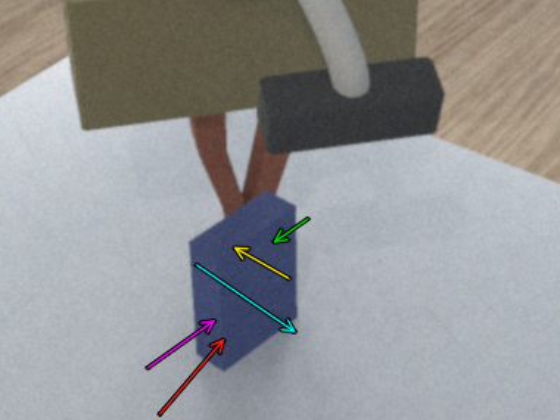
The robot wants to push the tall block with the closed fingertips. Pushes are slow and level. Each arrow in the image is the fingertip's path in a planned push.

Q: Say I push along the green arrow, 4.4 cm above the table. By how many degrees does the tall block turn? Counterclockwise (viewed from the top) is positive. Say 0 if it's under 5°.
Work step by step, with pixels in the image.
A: The push goes from (308, 218) to (274, 241).
In the image, it goes mostly left.
The center of mass is at (245, 281). Projected to the push's height, it's at (244, 262).
The push's line passes through the center of mass.
Pushing left, through the center of mass, slides it with almost no turn.
Answer: 0
